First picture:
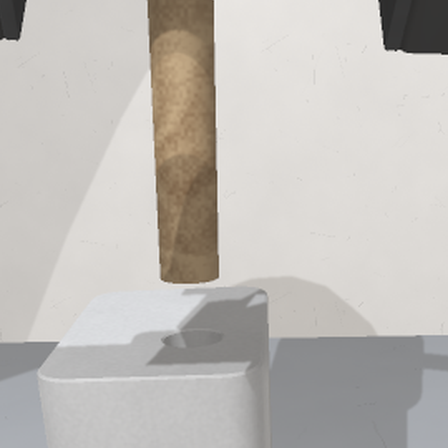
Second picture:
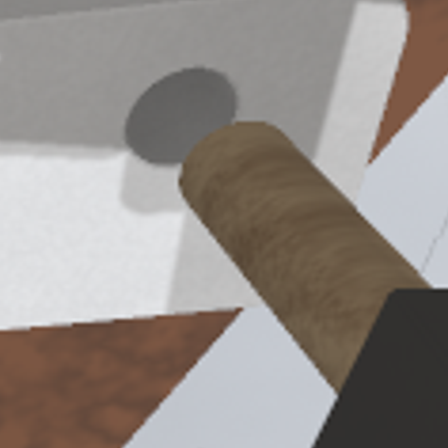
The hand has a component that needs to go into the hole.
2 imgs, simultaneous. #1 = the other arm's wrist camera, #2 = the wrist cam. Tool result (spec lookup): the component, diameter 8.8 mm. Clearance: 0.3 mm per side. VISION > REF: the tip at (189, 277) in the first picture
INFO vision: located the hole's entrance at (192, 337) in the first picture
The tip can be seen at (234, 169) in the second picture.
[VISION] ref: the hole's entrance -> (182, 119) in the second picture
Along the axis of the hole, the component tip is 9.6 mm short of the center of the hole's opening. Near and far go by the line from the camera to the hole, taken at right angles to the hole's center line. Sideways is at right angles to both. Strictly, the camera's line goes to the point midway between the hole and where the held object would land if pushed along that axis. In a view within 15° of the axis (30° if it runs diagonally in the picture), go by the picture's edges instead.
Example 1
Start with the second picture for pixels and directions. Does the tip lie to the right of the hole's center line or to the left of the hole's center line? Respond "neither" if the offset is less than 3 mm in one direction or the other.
neither
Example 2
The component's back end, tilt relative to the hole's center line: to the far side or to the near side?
near side
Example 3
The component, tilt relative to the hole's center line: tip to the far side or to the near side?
far side
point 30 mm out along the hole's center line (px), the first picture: (178, 132)
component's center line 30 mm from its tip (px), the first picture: (182, 57)
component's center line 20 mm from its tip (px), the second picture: (344, 295)
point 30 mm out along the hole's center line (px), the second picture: (342, 308)
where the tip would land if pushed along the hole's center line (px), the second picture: (189, 116)
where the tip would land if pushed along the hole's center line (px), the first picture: (193, 338)
